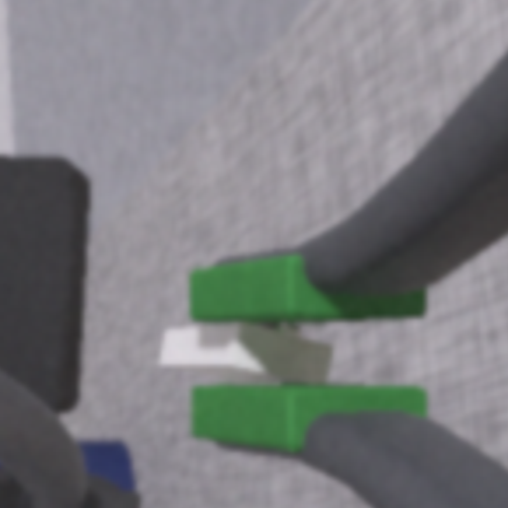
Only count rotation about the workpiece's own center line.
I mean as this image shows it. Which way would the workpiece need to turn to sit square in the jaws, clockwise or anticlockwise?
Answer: anticlockwise

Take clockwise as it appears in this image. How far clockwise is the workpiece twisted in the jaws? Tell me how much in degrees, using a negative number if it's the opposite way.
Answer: 13

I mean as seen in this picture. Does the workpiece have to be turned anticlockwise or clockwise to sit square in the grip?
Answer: anticlockwise

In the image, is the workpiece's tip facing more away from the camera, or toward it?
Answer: away
